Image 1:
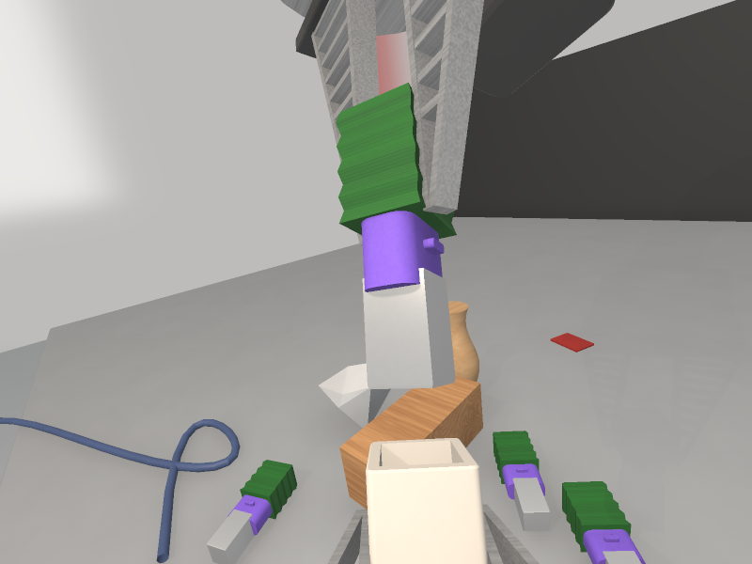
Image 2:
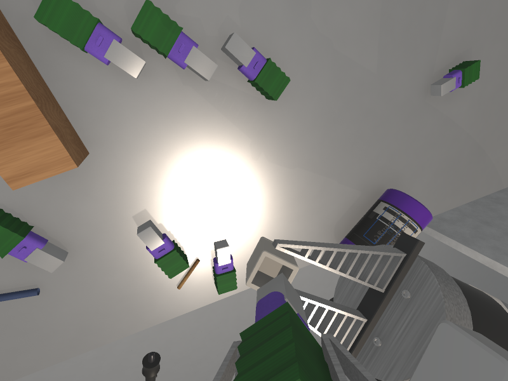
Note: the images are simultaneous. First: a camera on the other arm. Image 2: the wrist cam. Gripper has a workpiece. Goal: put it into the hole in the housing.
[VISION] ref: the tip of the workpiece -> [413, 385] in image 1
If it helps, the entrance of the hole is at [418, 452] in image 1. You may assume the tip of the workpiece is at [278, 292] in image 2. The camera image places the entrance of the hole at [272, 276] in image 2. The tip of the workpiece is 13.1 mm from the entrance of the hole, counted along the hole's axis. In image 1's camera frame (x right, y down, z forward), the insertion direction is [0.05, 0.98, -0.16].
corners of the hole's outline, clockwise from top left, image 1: [380, 443], [450, 440], [464, 462], [379, 466]
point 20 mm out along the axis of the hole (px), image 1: [411, 350]
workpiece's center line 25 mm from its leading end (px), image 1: [404, 265]
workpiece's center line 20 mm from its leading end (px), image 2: [281, 320]
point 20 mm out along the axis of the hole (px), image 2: [275, 298]
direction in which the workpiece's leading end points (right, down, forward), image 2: [0.04, -0.09, 1.00]
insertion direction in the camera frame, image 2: [0.00, -0.11, 0.99]
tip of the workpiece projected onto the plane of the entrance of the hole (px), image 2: [275, 278]
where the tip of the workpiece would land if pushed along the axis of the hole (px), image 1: [418, 455]
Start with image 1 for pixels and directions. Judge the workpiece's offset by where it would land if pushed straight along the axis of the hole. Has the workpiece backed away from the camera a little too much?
No
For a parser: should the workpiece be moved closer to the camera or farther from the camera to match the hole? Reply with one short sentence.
It should be moved farther from the camera.
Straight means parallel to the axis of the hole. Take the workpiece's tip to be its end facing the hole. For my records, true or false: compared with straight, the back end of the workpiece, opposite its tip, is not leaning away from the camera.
False
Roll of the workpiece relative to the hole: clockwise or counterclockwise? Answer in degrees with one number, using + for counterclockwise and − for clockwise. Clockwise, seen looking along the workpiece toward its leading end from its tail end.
-27
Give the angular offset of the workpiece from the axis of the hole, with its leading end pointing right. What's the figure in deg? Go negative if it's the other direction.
0
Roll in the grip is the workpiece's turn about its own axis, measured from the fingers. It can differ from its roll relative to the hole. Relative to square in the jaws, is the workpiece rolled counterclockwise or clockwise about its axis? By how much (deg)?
counterclockwise, 31°
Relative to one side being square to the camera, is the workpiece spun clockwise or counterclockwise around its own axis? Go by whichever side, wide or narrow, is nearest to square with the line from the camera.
clockwise
